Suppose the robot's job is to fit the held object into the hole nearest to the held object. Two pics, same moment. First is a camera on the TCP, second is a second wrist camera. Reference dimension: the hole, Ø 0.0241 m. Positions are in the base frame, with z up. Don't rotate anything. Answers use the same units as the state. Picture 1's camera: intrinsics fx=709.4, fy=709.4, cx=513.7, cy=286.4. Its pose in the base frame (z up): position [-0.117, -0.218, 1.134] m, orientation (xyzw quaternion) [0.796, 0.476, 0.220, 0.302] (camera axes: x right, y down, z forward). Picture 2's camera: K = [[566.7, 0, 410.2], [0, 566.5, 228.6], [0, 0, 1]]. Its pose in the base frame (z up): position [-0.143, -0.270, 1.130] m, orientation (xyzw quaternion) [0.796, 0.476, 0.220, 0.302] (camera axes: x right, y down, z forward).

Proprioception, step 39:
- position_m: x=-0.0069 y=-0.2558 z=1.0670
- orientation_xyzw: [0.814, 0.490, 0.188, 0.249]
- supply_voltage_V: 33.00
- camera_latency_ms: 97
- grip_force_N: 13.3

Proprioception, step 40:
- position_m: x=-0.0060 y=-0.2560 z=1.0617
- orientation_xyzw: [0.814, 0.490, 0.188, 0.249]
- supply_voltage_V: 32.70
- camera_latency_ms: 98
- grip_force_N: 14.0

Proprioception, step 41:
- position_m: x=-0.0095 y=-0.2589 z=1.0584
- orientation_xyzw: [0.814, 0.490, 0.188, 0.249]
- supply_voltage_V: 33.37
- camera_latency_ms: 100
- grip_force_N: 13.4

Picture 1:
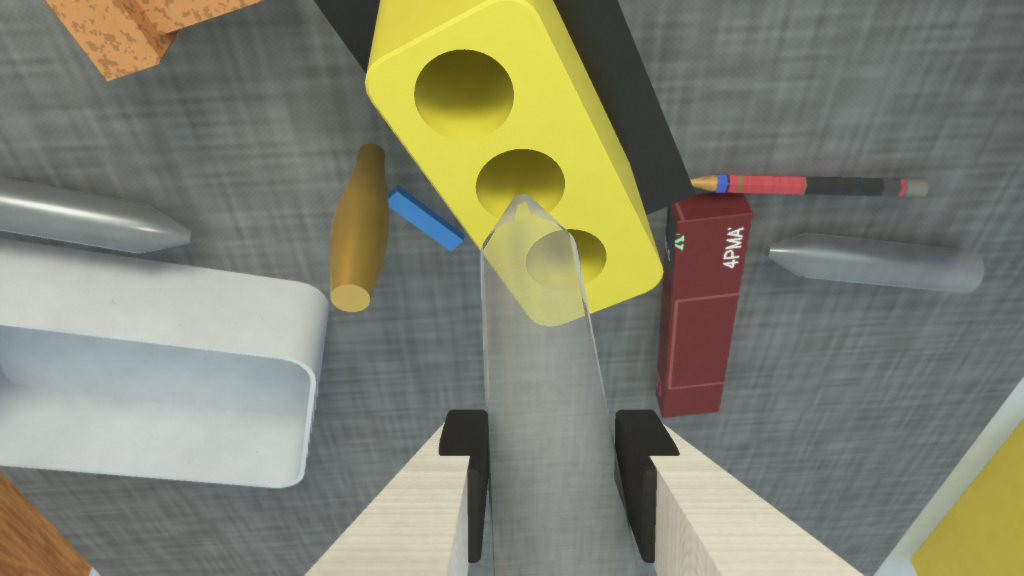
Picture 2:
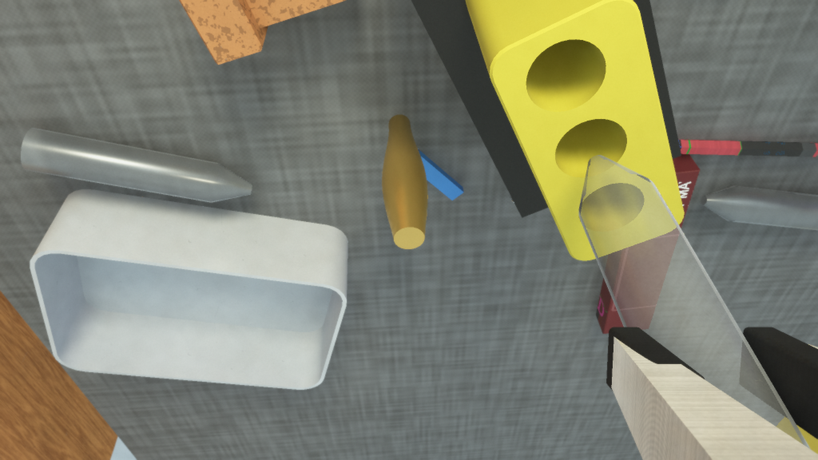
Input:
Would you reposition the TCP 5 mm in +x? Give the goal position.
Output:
x=-0.0045 y=-0.2589 z=1.0584
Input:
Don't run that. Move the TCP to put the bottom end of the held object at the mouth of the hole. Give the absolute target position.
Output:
x=-0.0097 y=-0.2588 z=1.0516
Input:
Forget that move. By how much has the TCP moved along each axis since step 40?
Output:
x=-0.0035 y=-0.0029 z=-0.0033
